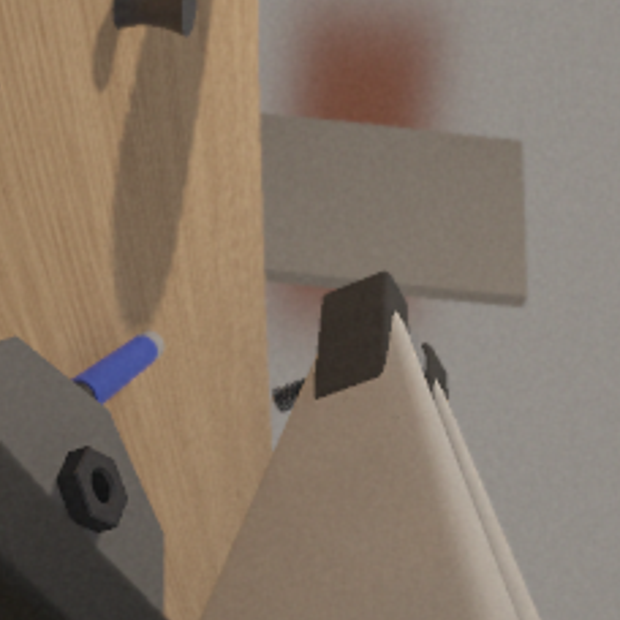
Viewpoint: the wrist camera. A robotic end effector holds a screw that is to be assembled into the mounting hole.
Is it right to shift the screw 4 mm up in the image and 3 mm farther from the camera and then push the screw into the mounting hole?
No. That move goes the wrong way. Shift the screw 4 mm down in the image and 3 mm farther from the camera. Then push it straight in.
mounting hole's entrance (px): (104, 486)
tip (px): (277, 400)
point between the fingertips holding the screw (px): (386, 336)
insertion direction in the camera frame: [-0.90, 0.38, 0.20]
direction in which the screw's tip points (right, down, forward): [-0.90, 0.38, 0.20]
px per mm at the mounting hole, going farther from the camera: 3.4
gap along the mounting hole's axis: 35 mm
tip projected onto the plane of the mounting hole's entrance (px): (87, 465)
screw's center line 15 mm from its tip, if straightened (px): (372, 366)
